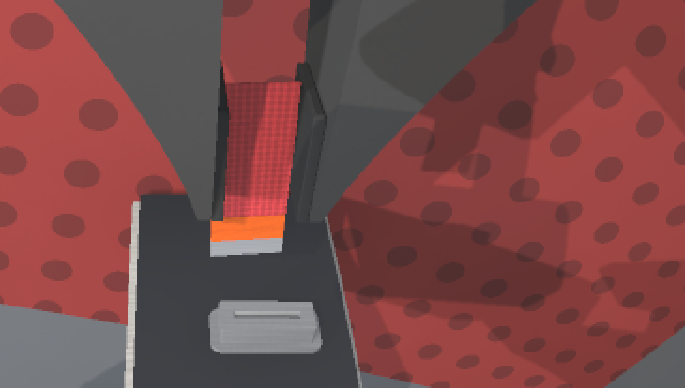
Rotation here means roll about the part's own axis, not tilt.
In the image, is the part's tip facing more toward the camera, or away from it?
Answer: away
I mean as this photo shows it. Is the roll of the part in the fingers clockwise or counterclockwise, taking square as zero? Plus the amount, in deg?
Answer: 5 deg counterclockwise
